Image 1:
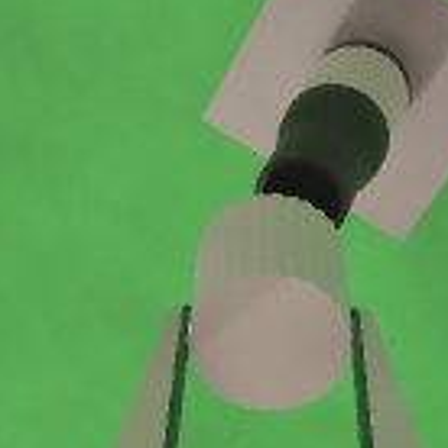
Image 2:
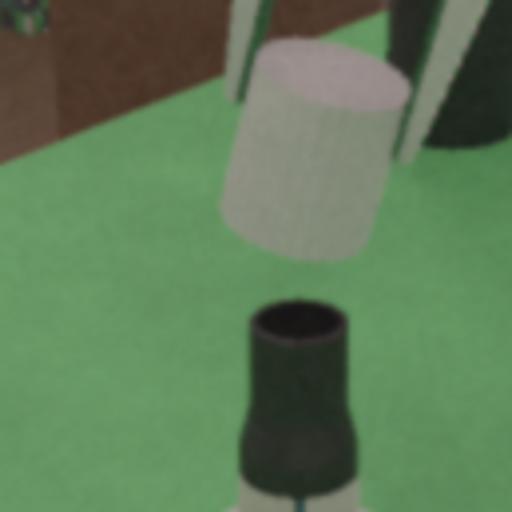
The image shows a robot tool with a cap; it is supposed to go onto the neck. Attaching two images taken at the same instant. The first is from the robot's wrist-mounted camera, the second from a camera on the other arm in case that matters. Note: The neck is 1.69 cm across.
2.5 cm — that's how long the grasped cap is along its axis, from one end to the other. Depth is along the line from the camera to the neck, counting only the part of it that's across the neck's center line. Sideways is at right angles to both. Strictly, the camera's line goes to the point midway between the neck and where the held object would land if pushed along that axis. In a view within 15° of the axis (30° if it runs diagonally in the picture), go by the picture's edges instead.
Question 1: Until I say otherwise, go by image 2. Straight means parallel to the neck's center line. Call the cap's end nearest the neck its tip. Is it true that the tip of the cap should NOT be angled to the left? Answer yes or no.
yes
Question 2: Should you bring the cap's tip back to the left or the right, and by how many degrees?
The right, 14°
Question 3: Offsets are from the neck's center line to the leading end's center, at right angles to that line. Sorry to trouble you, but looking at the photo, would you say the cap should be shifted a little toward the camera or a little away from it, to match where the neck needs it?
away
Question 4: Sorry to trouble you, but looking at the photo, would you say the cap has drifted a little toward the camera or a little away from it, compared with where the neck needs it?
toward
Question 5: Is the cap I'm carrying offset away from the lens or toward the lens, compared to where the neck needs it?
It's offset toward the lens.
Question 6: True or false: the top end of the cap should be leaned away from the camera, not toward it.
True
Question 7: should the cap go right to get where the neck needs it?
yes
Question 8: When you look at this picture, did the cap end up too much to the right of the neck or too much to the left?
left
